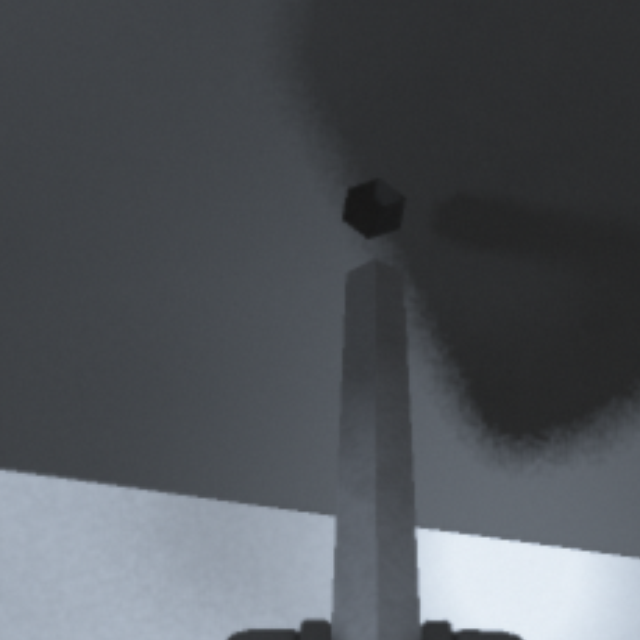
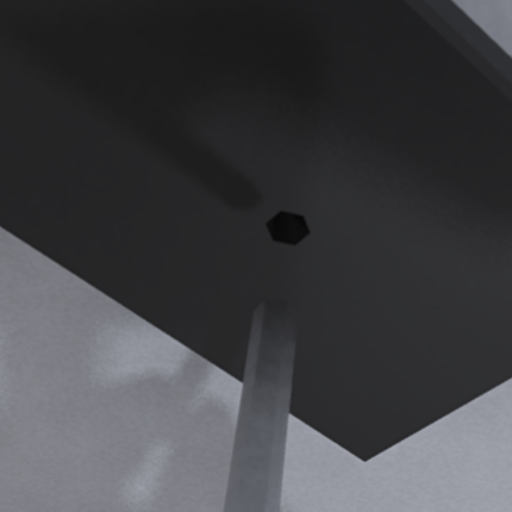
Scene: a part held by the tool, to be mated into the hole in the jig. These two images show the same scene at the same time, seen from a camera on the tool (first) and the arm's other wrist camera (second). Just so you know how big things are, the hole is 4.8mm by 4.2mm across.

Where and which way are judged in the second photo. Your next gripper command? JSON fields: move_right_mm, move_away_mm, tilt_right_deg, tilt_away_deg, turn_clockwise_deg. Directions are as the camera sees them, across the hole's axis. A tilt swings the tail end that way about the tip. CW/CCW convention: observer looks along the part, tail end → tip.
{"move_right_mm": 0.1, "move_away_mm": -0.2, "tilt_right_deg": 0, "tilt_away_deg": 0, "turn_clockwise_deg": 9}
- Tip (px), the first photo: (374, 286)
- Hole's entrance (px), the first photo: (373, 208)
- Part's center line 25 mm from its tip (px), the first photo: (375, 554)
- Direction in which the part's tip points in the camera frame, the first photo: [-0.02, -0.30, 0.95]
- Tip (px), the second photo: (276, 311)
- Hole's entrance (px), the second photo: (288, 228)
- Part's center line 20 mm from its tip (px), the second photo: (252, 501)
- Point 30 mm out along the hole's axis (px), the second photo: (257, 476)
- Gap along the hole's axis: 1.2 cm
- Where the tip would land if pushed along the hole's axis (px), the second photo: (286, 229)
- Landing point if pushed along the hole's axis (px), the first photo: (374, 205)
